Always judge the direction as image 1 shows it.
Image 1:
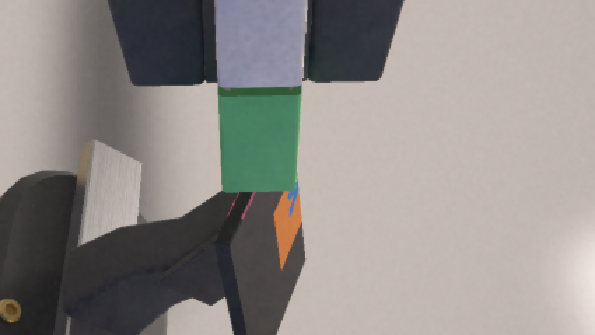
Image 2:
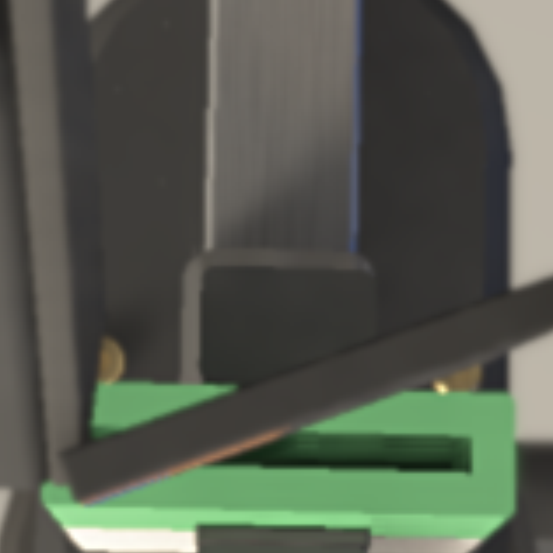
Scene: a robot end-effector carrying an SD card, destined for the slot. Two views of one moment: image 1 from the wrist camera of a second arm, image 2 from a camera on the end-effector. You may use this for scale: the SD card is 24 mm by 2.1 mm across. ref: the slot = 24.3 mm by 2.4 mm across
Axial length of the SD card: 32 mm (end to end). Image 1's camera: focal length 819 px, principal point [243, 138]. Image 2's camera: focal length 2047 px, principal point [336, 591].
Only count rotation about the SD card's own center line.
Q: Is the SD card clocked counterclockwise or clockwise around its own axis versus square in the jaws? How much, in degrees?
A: clockwise, 21.4 deg
